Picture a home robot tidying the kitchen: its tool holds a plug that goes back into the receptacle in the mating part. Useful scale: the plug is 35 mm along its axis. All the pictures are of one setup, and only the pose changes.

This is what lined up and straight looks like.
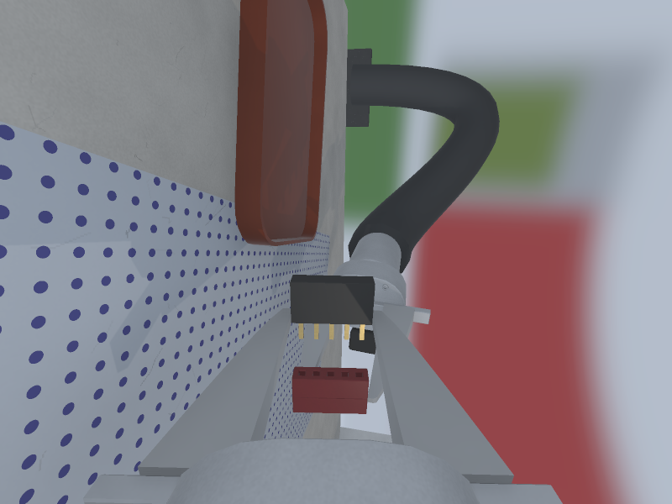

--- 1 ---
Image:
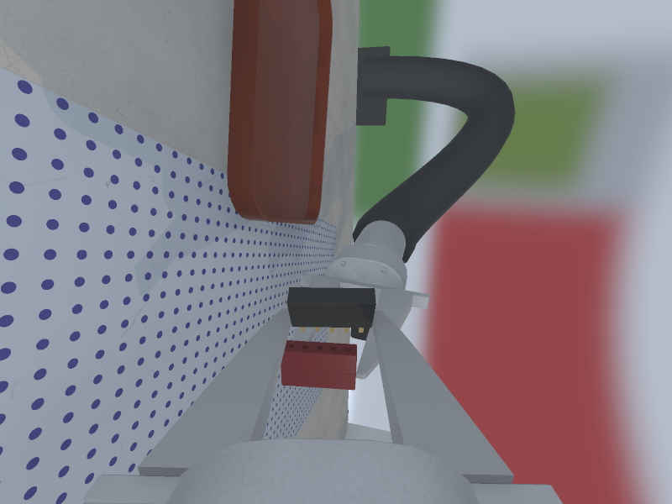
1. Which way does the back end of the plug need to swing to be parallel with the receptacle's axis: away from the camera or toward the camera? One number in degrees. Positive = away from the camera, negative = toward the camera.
29

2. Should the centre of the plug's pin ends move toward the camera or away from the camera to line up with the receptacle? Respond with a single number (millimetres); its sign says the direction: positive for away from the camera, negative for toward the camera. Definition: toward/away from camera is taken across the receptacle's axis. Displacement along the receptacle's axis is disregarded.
-2.4

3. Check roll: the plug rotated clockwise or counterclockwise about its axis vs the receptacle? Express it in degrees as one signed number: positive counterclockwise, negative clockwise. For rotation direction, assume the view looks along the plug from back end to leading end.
3

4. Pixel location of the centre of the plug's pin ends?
(332, 330)

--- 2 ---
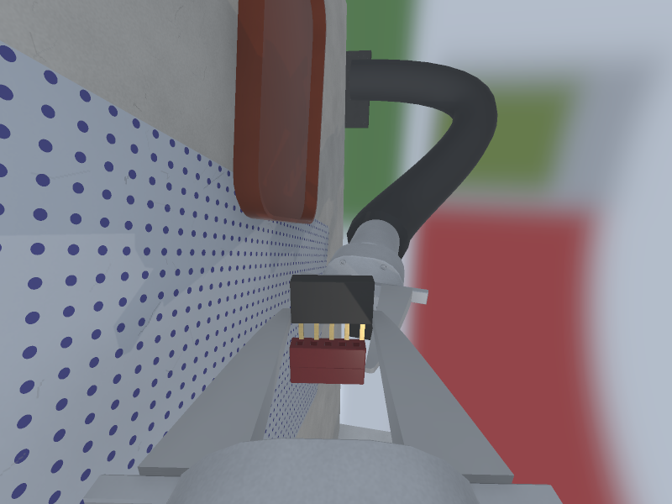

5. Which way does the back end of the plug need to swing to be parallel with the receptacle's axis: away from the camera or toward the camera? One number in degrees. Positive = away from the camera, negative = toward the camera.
-1

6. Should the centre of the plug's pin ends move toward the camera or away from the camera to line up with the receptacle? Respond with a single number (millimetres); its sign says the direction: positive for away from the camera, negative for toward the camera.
6.7

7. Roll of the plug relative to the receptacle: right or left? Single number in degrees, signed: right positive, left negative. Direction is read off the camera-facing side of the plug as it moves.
1

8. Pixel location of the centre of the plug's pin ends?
(331, 338)

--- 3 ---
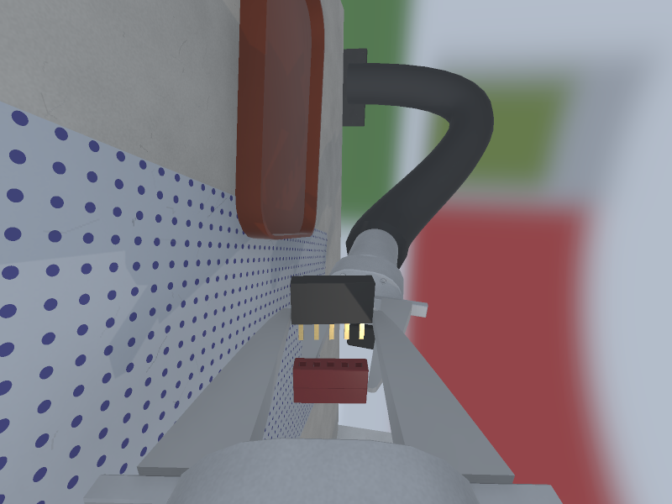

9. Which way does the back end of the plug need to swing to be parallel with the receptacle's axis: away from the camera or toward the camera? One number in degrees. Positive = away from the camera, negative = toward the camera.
0

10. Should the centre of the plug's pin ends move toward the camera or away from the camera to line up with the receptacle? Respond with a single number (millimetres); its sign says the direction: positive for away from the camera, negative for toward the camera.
4.1

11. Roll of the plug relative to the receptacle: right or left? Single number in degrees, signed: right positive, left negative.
4

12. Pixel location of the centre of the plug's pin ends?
(331, 338)

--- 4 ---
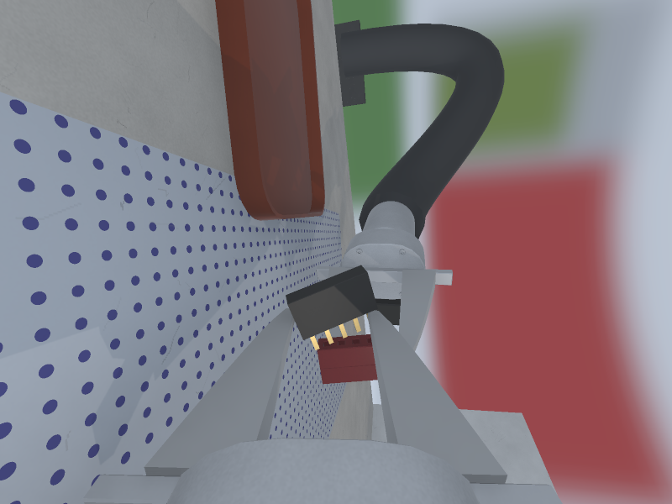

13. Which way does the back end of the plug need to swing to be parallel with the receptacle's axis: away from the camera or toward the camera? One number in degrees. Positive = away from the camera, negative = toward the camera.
4

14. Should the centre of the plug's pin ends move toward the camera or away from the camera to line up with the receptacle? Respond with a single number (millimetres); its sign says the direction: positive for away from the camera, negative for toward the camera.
-0.3

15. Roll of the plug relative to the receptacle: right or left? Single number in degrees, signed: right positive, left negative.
15

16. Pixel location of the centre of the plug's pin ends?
(344, 336)

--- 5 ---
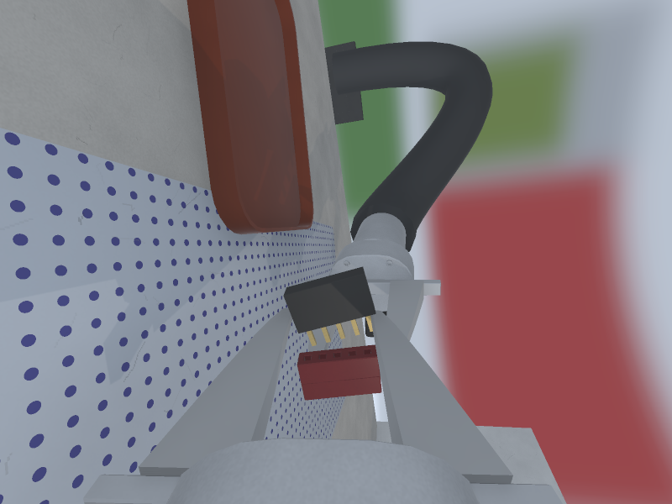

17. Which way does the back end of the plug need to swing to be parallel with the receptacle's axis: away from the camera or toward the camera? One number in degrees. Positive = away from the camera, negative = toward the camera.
-1

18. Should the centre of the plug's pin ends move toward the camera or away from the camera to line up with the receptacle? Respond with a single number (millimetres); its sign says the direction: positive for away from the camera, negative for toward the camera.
-3.6

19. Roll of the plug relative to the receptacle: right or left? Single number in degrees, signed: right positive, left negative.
0

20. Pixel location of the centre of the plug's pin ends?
(343, 337)
